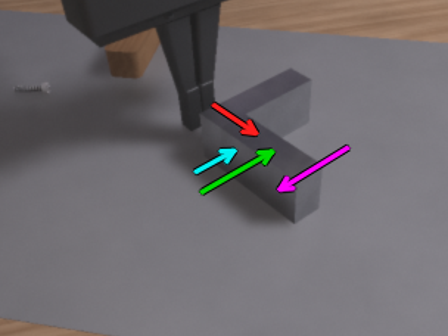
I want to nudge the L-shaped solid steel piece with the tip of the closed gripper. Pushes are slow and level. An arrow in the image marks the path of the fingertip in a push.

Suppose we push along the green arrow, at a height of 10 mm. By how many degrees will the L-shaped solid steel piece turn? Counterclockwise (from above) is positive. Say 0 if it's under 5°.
12
